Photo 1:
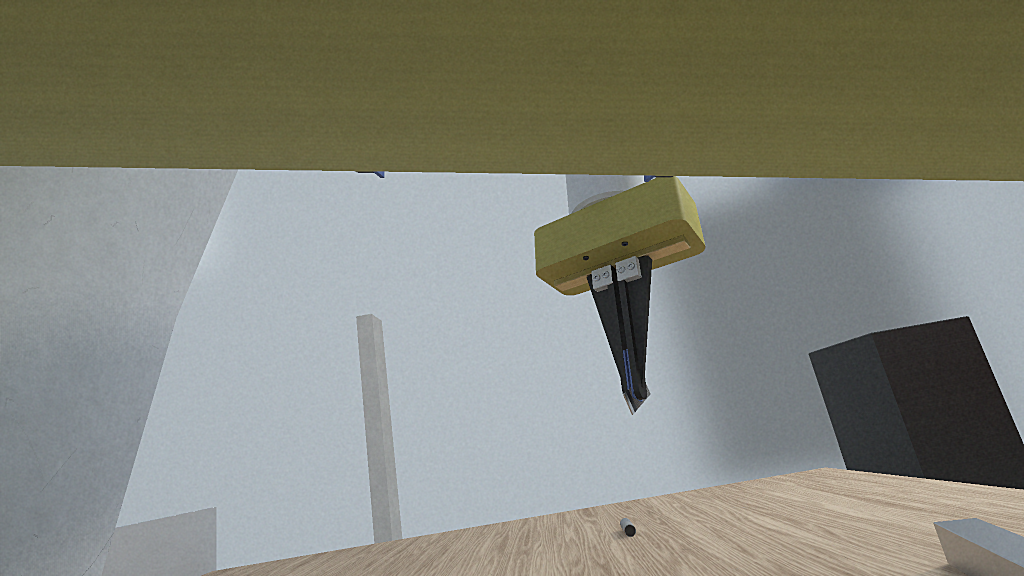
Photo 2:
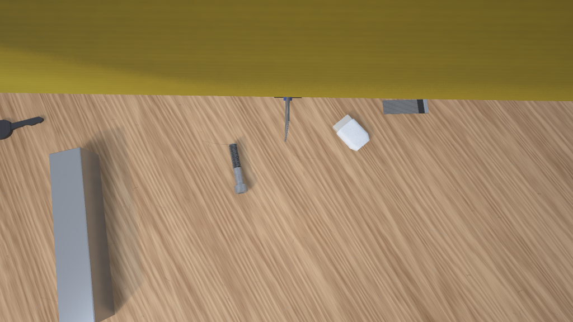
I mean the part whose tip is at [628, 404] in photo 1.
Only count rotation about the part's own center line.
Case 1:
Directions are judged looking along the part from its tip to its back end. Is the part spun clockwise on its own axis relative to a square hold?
No
